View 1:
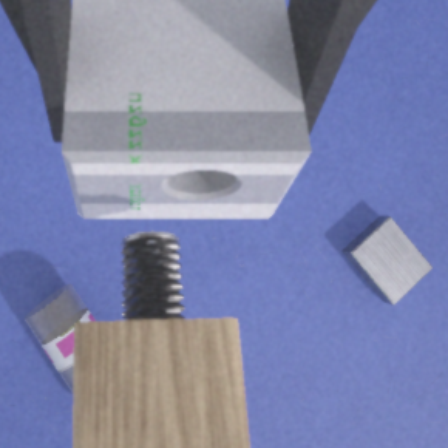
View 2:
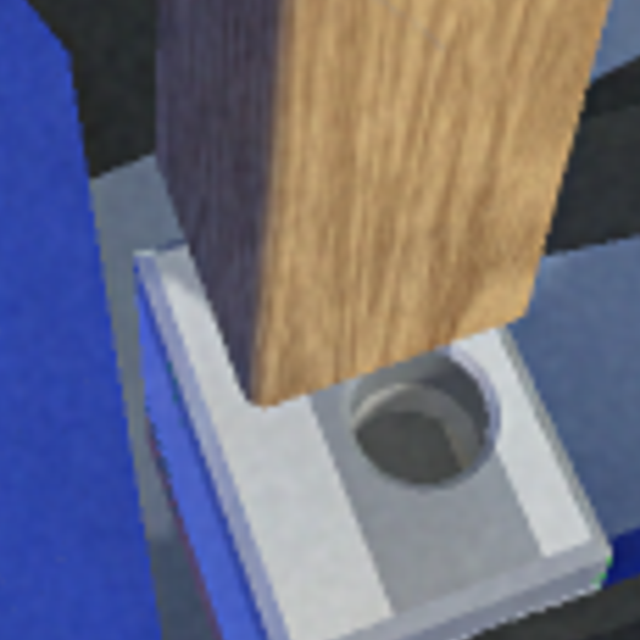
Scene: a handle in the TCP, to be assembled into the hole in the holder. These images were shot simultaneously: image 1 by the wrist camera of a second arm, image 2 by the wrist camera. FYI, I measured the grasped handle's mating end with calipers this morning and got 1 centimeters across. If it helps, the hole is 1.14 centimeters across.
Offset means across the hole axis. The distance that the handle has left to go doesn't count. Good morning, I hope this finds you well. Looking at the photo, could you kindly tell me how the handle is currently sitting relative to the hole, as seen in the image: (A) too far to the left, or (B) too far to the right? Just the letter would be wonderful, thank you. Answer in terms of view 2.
A

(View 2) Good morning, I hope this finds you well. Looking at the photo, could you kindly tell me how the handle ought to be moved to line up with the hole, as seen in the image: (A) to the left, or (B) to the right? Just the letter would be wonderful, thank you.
B

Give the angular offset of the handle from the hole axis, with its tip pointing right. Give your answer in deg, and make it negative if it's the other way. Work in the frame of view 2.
-1

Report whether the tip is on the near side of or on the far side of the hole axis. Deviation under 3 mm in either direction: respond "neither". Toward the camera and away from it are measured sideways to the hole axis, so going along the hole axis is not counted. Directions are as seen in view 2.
far side

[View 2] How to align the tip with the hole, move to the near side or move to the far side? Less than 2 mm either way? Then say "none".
near side

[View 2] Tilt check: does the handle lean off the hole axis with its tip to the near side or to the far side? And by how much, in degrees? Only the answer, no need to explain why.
1° to the far side

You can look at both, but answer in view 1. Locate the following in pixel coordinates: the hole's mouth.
(201, 185)

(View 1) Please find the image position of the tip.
(150, 240)

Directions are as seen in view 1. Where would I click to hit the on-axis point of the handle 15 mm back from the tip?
(154, 338)

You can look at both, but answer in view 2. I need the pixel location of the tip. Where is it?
(327, 303)

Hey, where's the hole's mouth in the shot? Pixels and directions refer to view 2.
(420, 411)

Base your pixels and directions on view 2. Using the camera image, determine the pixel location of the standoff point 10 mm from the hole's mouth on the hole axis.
(429, 361)

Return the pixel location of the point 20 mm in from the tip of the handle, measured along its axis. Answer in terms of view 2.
(342, 193)

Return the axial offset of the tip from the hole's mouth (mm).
7

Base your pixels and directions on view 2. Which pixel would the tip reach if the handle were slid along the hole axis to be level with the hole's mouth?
(324, 341)

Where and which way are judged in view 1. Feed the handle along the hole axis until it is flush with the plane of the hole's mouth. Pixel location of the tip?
(149, 197)

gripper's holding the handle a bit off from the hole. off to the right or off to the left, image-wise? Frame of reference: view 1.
to the left

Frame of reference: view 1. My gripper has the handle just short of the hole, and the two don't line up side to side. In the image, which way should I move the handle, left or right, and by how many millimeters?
Right, 9 mm

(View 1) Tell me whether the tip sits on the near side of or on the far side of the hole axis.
far side

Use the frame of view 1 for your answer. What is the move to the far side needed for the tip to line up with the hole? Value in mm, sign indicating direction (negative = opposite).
-5
